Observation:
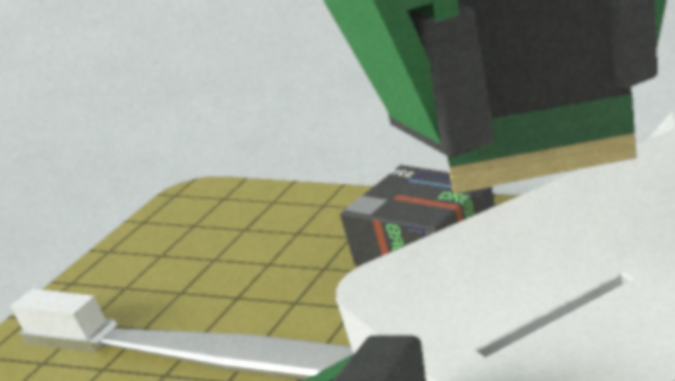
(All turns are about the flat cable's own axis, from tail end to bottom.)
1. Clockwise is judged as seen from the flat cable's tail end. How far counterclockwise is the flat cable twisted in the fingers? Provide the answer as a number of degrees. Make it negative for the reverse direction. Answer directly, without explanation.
-24

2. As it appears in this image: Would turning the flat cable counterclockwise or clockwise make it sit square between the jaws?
Counterclockwise

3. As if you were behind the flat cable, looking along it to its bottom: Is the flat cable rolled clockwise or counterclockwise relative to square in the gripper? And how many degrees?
Clockwise, 24°

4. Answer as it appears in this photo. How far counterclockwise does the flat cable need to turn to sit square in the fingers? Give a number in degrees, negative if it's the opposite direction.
+24
